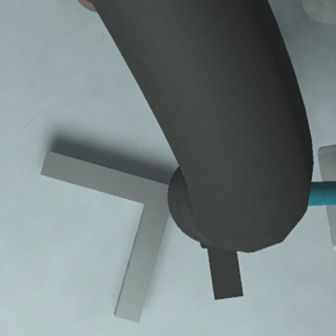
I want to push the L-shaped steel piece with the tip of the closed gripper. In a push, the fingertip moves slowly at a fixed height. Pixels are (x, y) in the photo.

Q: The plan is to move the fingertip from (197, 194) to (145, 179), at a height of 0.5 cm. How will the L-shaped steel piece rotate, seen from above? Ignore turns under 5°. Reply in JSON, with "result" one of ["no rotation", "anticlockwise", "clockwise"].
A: {"result": "anticlockwise"}

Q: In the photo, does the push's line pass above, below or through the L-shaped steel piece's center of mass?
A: Above it

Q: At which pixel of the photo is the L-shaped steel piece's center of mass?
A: (123, 218)

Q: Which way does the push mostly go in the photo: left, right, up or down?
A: left
